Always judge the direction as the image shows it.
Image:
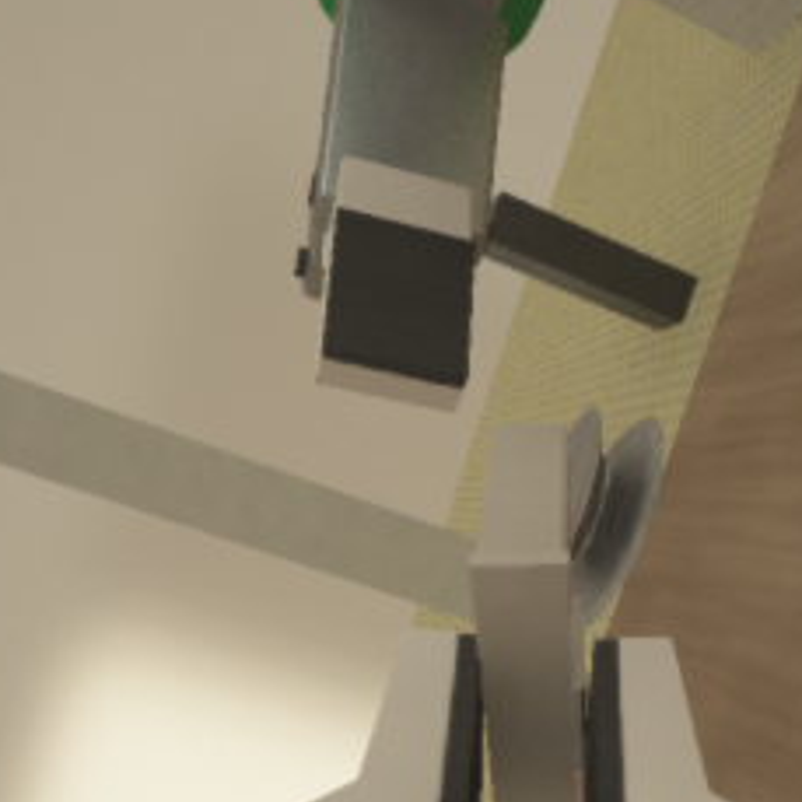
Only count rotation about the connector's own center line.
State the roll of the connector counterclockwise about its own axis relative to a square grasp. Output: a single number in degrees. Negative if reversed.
4.3
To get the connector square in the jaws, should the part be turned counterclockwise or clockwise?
Clockwise
